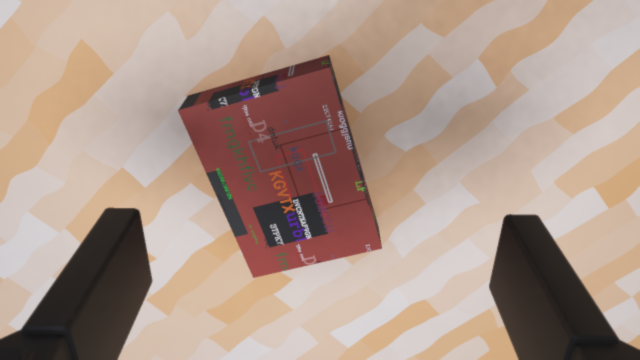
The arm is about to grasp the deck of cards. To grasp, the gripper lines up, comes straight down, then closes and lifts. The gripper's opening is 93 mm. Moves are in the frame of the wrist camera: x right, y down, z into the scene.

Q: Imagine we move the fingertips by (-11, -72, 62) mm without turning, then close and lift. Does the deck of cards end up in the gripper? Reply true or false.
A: false

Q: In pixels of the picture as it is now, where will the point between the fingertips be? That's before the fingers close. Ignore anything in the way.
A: (292, 42)

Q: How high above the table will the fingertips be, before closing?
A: 7 mm
